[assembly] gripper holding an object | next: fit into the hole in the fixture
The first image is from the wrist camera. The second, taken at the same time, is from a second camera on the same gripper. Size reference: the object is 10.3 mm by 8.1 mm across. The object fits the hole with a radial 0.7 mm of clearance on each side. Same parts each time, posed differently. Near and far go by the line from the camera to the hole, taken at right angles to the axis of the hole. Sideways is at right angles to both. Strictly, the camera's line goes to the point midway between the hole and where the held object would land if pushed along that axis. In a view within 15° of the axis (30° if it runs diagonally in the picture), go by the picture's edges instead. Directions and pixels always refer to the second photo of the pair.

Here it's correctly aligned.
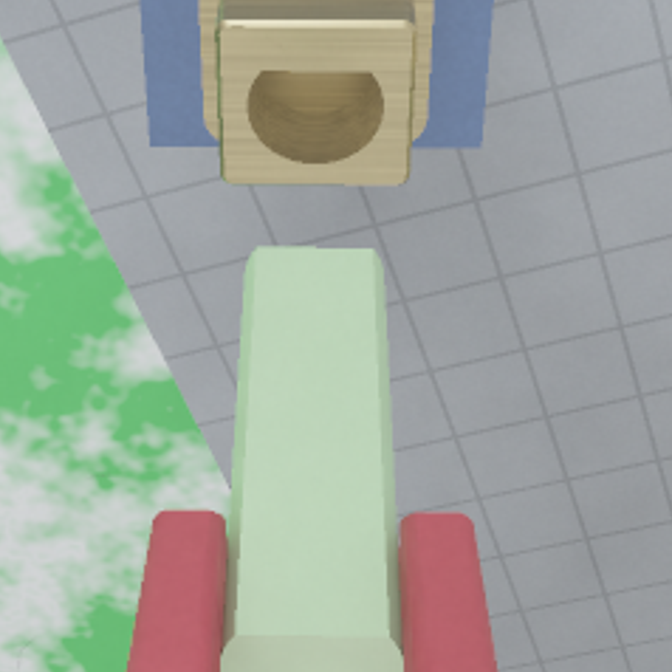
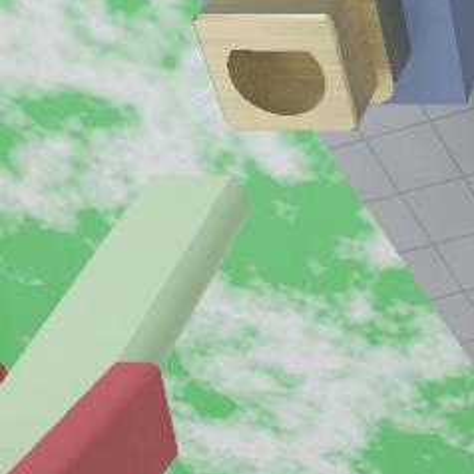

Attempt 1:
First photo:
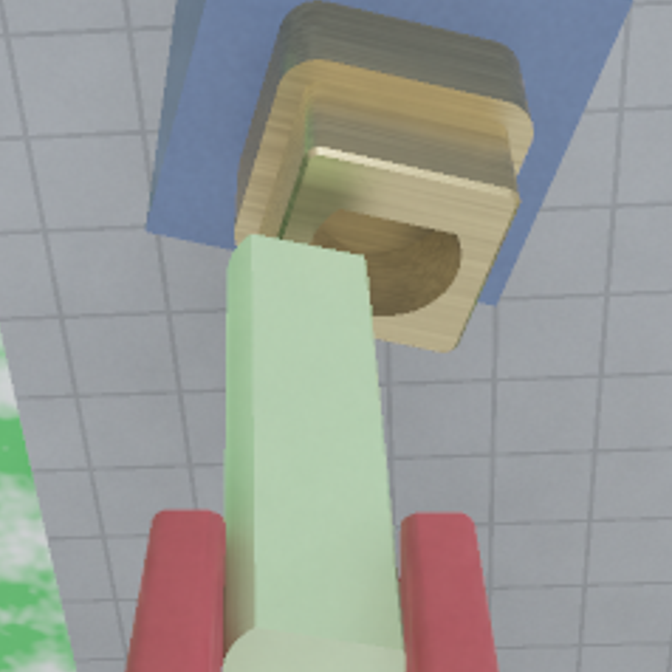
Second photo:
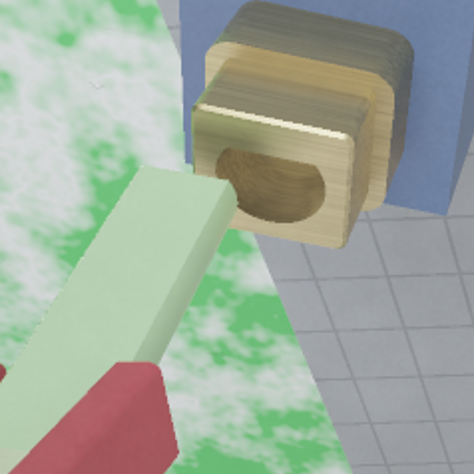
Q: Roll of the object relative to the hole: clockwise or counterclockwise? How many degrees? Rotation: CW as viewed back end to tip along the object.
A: 0.6° clockwise

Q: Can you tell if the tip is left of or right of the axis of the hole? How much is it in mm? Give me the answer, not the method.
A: 7 mm left

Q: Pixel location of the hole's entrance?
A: (270, 182)

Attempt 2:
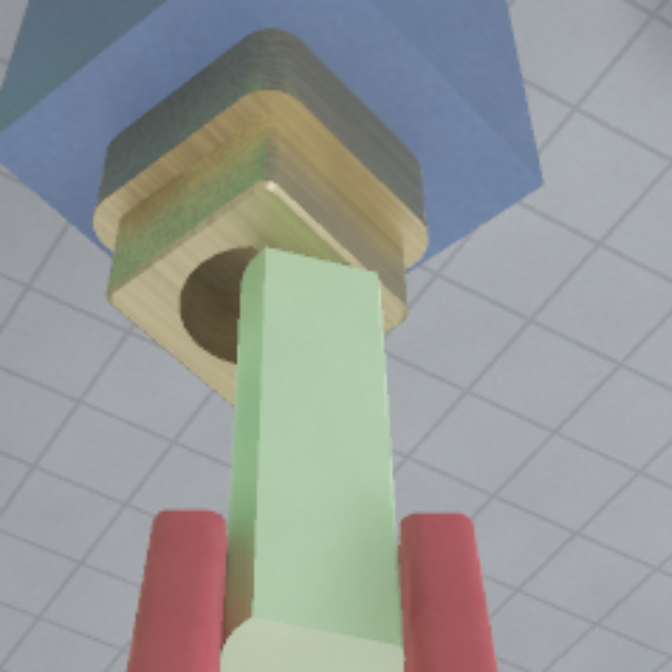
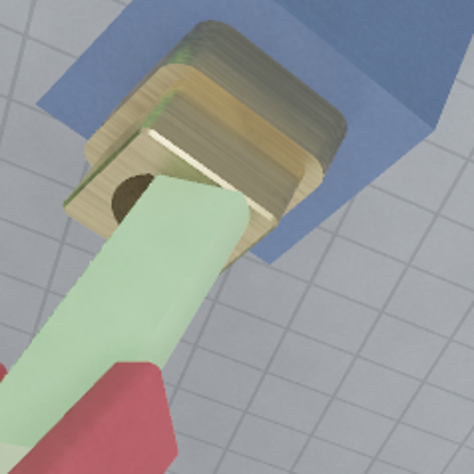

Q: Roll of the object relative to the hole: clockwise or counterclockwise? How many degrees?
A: 33.5° counterclockwise

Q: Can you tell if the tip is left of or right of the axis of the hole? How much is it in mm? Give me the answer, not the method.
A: 2 mm right

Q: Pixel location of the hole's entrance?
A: (168, 217)

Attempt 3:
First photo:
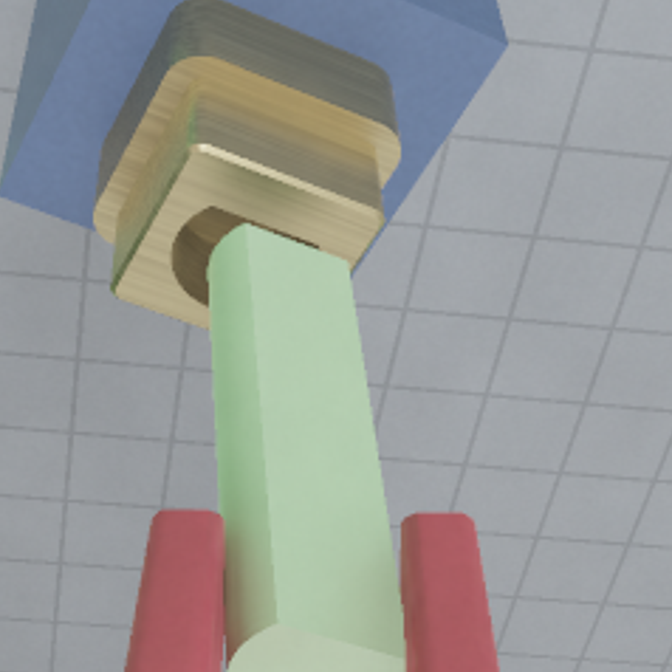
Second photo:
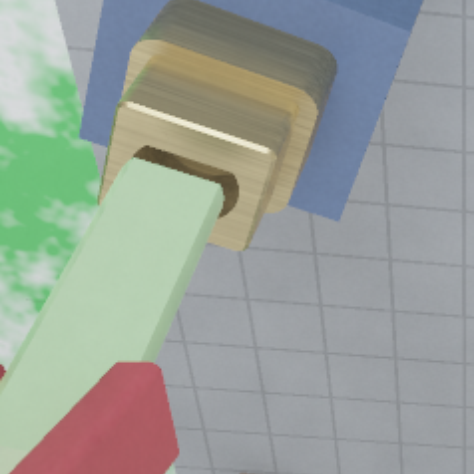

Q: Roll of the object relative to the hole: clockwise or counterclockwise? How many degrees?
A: 1.9° clockwise

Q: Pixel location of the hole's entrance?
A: (184, 182)

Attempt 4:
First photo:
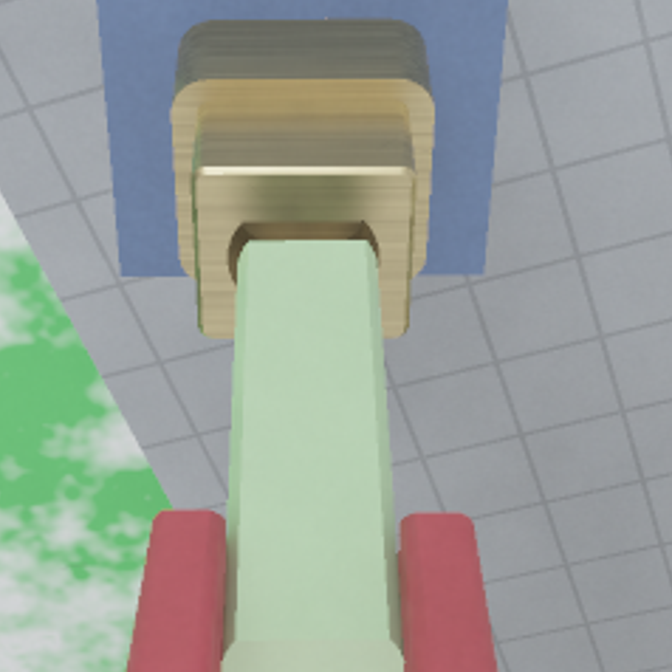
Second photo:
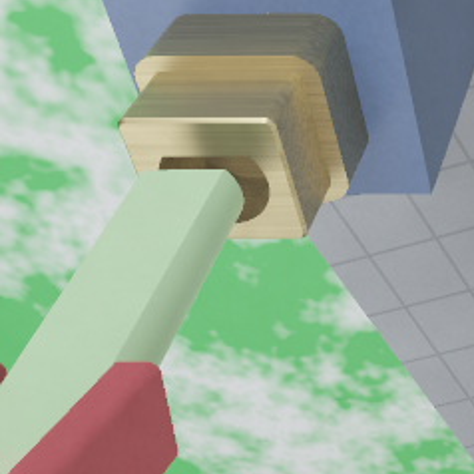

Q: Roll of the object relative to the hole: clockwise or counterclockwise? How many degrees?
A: 1.0° counterclockwise

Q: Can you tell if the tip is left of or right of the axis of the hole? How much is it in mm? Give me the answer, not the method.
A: 1 mm left

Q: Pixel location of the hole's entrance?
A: (214, 182)

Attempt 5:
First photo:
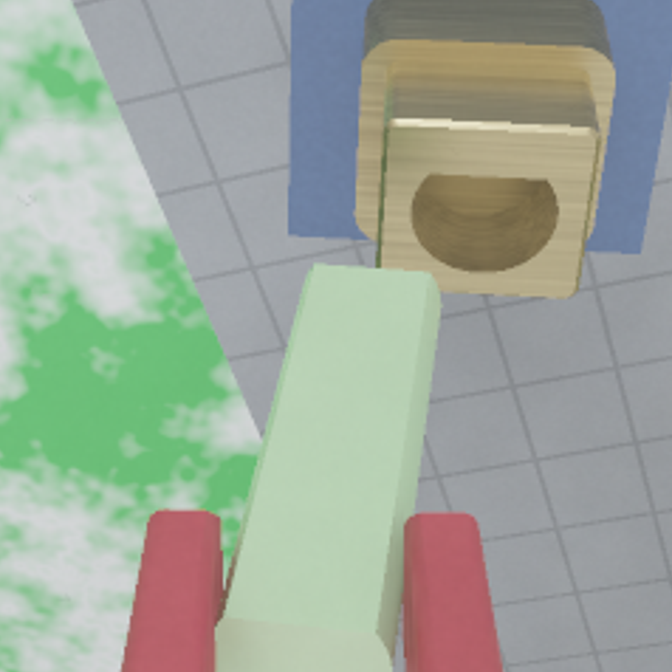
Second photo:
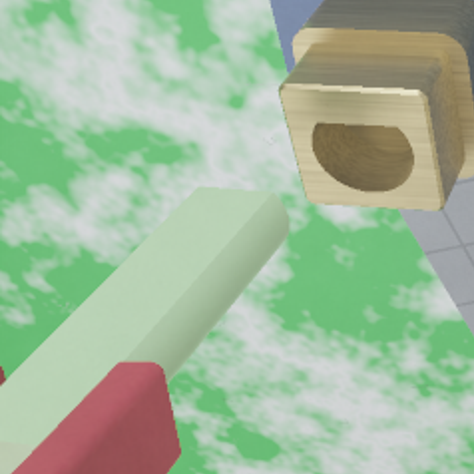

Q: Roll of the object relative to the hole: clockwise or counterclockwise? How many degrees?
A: 2.4° counterclockwise

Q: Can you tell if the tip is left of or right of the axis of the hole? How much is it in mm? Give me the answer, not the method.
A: 7 mm left

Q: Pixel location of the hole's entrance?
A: (362, 151)
